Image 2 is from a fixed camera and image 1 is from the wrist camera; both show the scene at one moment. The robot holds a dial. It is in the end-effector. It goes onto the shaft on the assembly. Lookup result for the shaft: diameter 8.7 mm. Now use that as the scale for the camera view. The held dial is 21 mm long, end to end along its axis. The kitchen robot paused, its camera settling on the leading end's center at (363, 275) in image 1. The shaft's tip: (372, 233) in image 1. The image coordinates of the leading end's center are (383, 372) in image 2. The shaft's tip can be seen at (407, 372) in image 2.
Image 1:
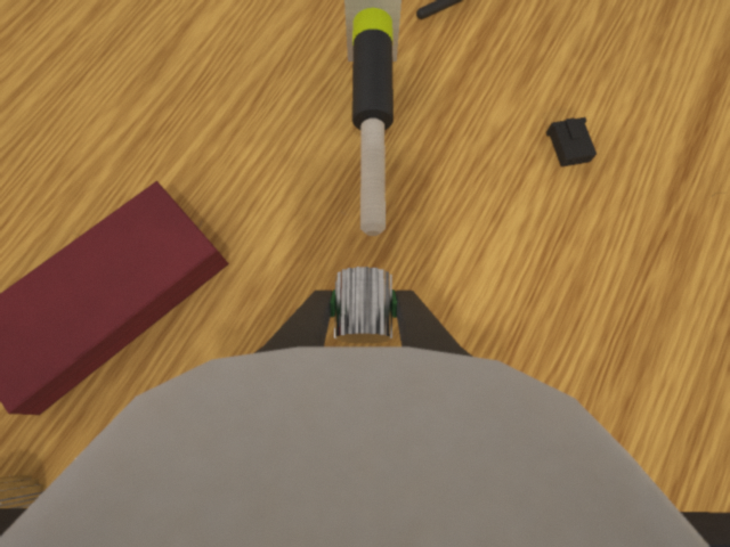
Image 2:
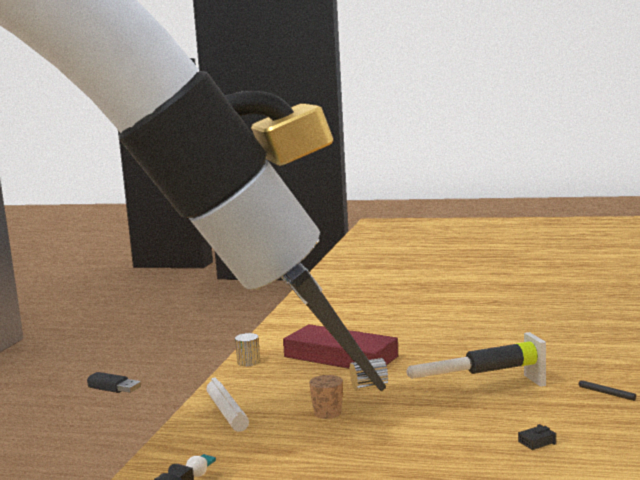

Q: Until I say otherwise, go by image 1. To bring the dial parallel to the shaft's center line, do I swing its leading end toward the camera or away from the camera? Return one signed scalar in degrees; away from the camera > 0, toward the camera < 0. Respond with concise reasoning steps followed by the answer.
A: If it were straight, the dial would be seen about 72° from end-on
It's seen about 72° from end-on
Its tail end leans 72 - 72 = 0°
Answer: 0

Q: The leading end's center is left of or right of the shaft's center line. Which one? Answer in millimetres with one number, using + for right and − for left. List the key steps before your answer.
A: Leading end at (363, 275), shaft at (372, 233)
Gap along the axis ≈ 16.1 mm
Pushed straight on, it lands at (364, 231)
Its miss has a component of 8.9 px left
Scale that way ≈ 2.91 px/mm
Offset = 8.9 / 2.91 = 3.1 mm
Answer: -3.1

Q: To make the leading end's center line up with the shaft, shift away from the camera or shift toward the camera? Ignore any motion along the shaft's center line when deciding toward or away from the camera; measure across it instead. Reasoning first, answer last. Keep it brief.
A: Image 1: leading end at (363, 275), shaft at (372, 233)
Image 2: leading end at (383, 372), shaft at (407, 372)
Let g be the gap along the axis, d the offset away from image 1's camera, and s the offset to the right in image 1
s ≈ -3.1 mm
In image 1 it looks 14.0 mm out along the axis: 0.92 g + 0.39 d = 14.0
In image 2 it looks -3.1 mm across the axis (down is positive): 0.92 d + 0.4 s = -3.1
Solving: g = 16.1 mm, d = -2.0 mm
Answer: away

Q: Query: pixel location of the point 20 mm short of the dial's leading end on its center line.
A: (363, 335)

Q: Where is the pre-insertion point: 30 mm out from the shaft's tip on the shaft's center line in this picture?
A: (373, 318)

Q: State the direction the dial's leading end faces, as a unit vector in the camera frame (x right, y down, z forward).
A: [0.00, -0.95, 0.31]

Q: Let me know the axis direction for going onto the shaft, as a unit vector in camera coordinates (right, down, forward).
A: [0.00, -0.95, 0.31]

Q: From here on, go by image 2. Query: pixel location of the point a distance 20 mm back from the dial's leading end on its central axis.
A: (354, 376)

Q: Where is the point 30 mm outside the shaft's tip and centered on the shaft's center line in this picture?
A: (365, 379)

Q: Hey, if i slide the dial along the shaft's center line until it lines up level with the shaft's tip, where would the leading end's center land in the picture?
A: (406, 368)

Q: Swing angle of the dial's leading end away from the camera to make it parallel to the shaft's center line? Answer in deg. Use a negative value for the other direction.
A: 0
